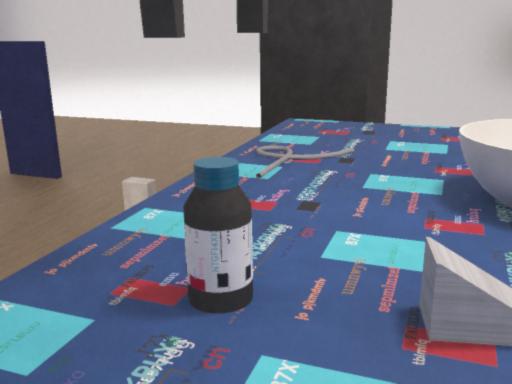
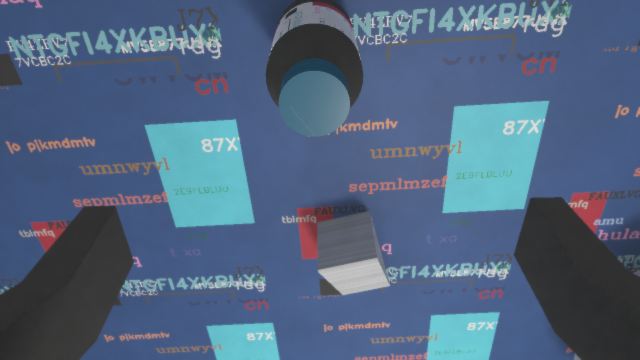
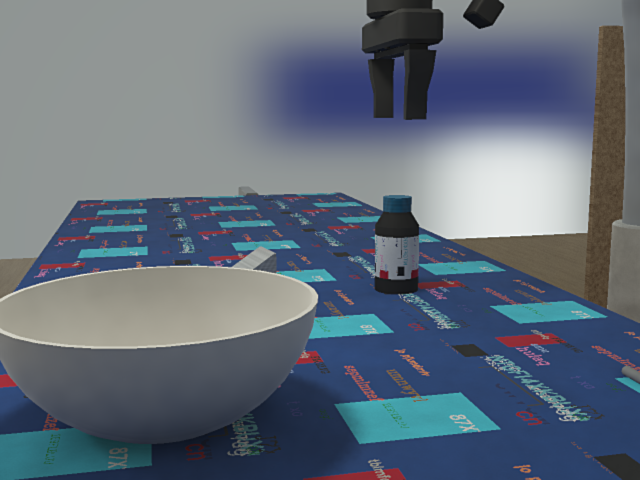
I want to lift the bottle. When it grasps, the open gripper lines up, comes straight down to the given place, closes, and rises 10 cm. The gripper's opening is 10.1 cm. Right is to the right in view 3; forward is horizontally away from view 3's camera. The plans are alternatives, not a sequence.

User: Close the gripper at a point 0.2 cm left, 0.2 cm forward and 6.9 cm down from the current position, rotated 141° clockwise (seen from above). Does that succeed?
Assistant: No

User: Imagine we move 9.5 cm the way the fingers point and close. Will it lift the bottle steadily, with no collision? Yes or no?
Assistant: Yes

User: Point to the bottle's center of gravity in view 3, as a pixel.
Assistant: (396, 249)

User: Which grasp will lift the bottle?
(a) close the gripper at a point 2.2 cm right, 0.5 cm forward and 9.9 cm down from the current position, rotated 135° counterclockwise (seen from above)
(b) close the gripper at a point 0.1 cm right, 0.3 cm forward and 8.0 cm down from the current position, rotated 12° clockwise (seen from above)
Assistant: (b)

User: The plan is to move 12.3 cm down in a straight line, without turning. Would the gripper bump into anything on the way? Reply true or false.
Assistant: false

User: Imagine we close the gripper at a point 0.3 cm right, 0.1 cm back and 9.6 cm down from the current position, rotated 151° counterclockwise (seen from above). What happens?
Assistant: It's held firmly, and lifts cleanly.

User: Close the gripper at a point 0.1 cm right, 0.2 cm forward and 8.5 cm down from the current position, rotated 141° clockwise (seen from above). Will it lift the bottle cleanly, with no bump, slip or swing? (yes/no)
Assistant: yes

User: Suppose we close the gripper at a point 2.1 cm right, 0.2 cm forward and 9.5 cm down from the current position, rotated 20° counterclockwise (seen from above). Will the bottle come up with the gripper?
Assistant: No.

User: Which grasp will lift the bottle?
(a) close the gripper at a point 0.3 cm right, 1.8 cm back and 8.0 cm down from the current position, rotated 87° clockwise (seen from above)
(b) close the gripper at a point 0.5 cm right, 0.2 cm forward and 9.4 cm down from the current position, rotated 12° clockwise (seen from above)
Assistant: (b)

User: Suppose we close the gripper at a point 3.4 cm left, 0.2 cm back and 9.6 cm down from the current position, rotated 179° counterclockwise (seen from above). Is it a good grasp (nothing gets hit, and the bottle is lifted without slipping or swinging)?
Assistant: No

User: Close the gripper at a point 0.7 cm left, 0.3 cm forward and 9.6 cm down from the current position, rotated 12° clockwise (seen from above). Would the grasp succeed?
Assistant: Yes
